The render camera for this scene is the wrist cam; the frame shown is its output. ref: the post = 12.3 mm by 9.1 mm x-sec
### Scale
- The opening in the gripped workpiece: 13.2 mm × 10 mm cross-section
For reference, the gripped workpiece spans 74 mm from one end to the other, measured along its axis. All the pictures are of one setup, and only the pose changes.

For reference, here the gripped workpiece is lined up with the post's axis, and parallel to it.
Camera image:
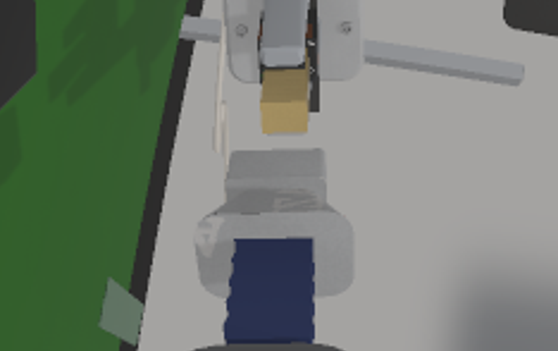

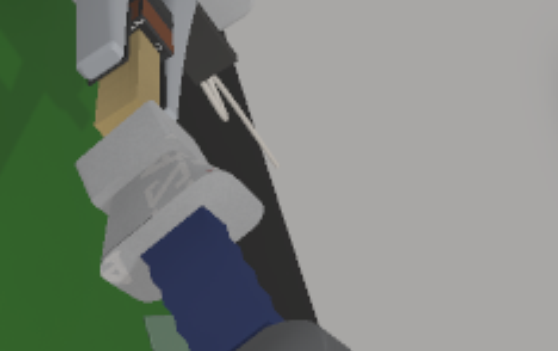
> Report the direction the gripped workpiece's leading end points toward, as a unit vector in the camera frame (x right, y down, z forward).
[-0.49, -0.63, 0.61]

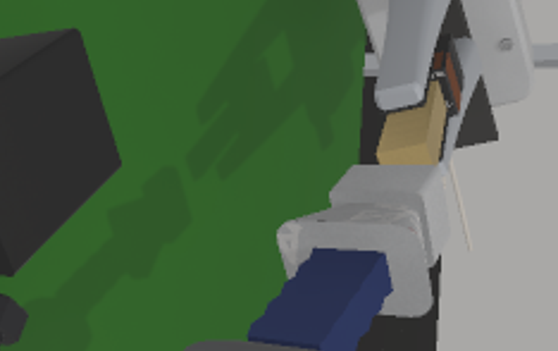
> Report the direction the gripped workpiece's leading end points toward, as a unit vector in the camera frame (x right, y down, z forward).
[0.42, -0.46, 0.78]

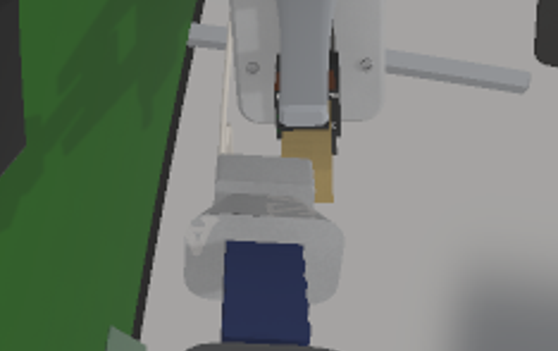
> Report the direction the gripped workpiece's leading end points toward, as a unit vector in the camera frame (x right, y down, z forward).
[-0.08, -0.49, 0.87]
